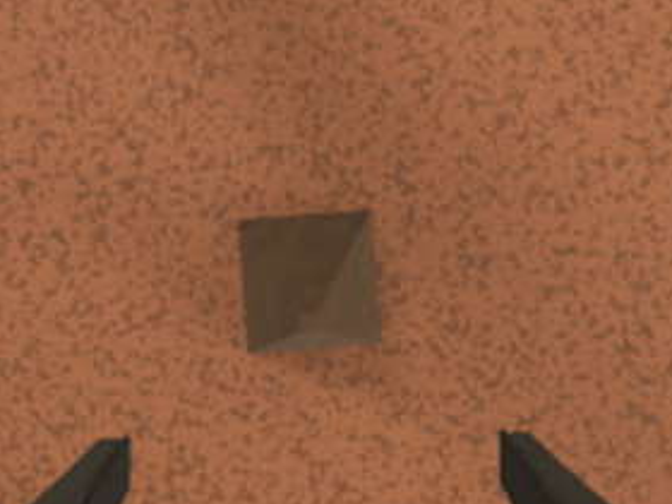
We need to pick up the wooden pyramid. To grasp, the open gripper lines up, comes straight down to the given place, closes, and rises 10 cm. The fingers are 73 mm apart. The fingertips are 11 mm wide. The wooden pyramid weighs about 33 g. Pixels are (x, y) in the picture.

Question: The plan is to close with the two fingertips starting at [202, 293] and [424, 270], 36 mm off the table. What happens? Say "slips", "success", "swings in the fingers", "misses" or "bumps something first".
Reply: success
